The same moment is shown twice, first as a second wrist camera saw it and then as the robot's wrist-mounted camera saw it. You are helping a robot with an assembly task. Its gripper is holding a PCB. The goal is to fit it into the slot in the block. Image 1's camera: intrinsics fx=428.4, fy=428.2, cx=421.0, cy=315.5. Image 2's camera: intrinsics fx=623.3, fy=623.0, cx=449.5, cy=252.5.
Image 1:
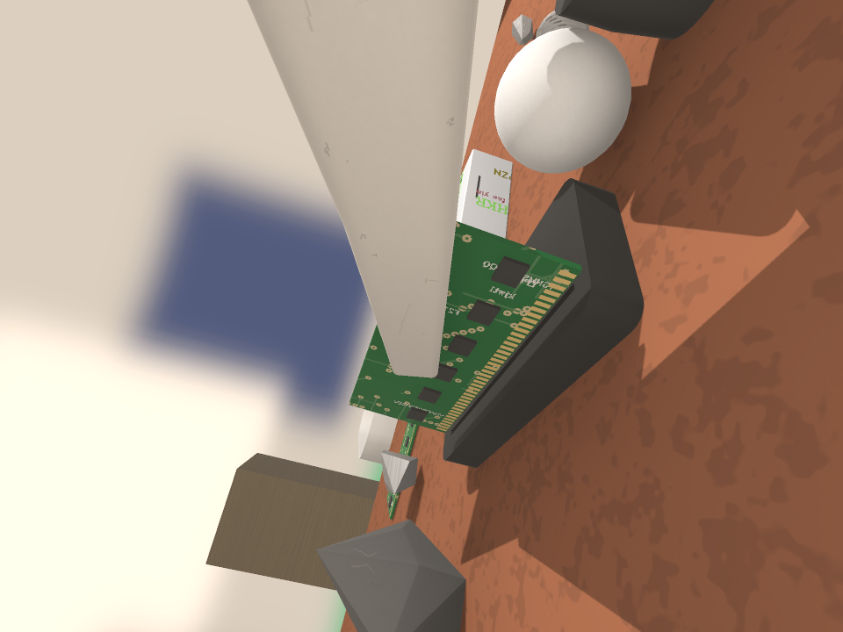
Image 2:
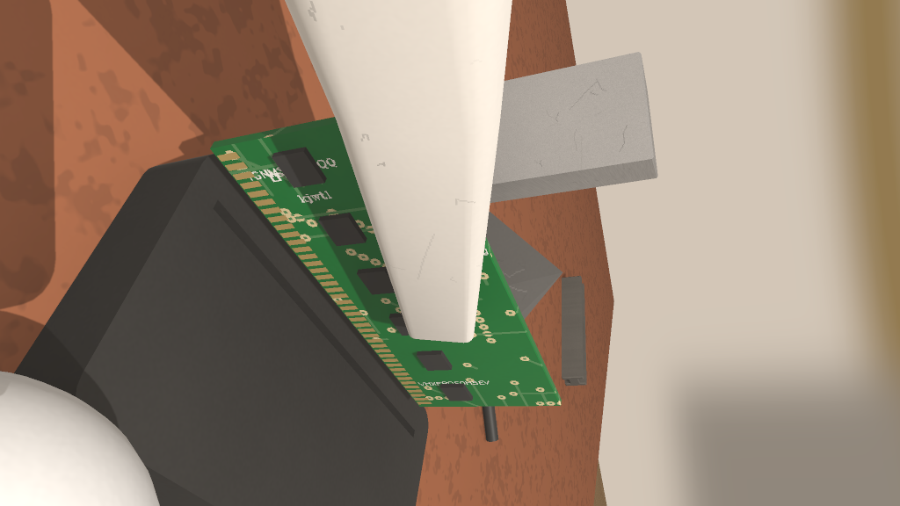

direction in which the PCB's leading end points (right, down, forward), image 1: [0.95, 0.31, 0.11]
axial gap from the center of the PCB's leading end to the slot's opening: 3.9 mm
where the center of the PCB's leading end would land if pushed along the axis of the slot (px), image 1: [508, 375]

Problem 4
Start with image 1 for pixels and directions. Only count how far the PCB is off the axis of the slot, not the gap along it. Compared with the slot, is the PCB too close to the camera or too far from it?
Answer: Too close

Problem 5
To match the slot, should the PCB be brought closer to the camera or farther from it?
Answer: Farther

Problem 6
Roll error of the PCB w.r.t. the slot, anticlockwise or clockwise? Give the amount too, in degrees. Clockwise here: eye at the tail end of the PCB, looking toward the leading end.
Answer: 0.0 degrees
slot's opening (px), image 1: [496, 378]
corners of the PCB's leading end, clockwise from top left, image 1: [576, 272], [577, 277], [447, 431], [448, 426]

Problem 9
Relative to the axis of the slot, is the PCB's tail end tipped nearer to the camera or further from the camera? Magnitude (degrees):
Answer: further, 0.6 degrees
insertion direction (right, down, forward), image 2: [-0.93, 0.12, 0.34]
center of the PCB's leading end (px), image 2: [340, 305]
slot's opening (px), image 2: [337, 345]

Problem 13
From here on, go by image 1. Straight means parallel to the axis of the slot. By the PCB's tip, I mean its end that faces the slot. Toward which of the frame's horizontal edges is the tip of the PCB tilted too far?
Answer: Toward the bottom edge

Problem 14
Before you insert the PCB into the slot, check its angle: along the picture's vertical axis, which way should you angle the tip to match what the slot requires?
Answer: Up
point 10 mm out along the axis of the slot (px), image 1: [465, 369]
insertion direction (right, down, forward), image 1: [0.95, 0.28, 0.12]
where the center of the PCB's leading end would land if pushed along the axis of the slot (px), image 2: [323, 306]
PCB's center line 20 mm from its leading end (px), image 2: [432, 298]
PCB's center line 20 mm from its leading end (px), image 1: [426, 350]
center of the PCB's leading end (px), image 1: [495, 371]
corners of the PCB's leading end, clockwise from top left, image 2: [220, 151], [417, 397], [416, 403], [216, 158]
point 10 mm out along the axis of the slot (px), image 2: [381, 342]
